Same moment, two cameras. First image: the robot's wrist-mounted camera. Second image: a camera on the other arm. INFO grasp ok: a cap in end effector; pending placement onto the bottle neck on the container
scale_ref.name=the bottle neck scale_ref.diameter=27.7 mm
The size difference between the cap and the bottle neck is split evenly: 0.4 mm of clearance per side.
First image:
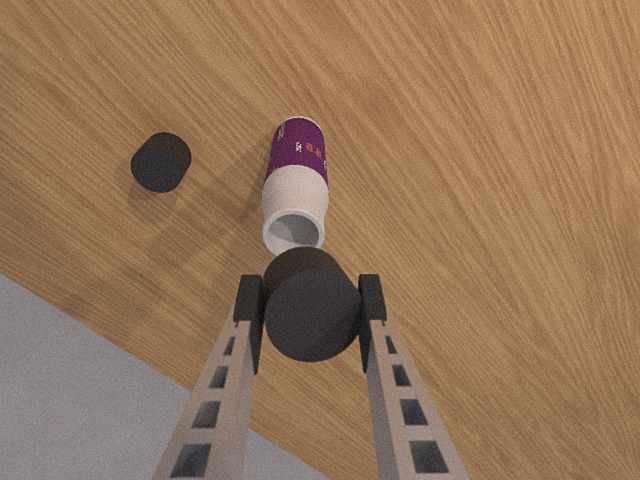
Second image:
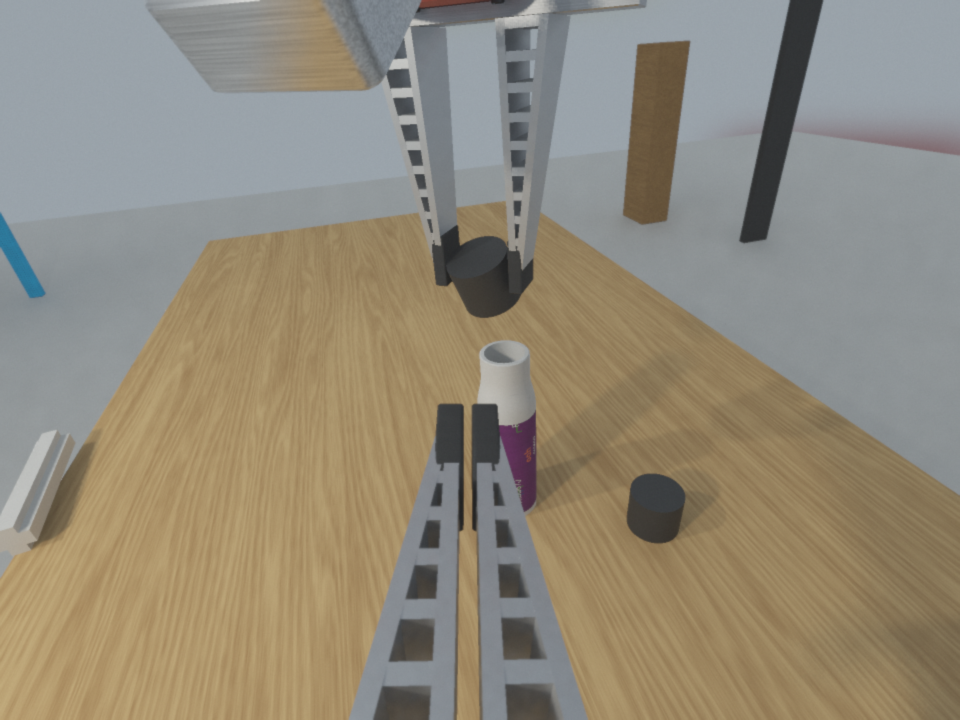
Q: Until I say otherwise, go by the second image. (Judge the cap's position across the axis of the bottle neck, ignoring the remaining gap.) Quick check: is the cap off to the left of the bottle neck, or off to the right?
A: It's off to the left.
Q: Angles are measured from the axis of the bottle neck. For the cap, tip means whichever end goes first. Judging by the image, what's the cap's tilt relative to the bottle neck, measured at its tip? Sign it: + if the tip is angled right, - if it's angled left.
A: 15.7°
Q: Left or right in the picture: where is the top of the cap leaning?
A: Left
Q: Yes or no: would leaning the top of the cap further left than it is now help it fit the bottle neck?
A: no
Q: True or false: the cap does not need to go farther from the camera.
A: True
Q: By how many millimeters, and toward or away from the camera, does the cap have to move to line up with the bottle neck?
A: 2.0 mm toward the camera.
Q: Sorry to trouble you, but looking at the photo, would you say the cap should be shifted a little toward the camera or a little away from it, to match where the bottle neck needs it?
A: toward
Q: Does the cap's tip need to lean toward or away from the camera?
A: It needs to lean toward the camera.
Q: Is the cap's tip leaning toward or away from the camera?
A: It's leaning away from the camera.
